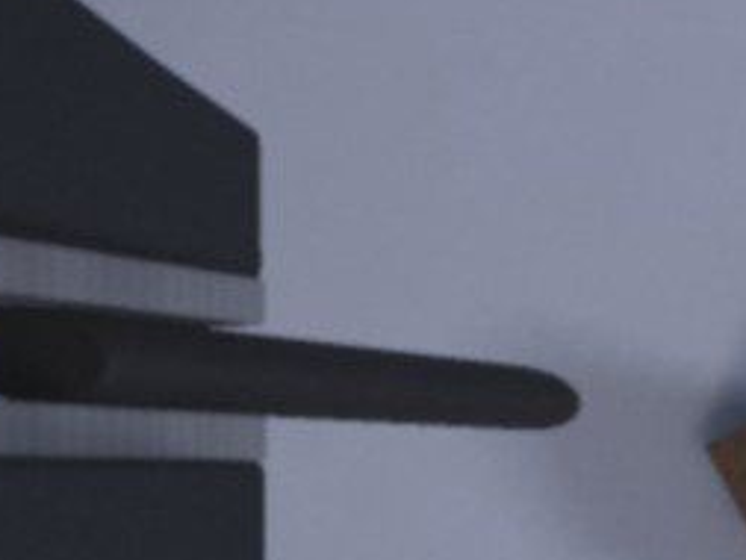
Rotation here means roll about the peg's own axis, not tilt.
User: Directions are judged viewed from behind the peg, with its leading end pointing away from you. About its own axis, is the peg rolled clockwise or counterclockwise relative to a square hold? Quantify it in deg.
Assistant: Clockwise, 8°
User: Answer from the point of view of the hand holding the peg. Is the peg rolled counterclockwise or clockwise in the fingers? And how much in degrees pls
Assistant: Clockwise, 8°
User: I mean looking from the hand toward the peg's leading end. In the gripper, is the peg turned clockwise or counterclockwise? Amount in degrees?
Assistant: Clockwise, 8°
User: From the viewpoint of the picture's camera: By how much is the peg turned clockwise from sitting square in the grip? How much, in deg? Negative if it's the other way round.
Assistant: 8
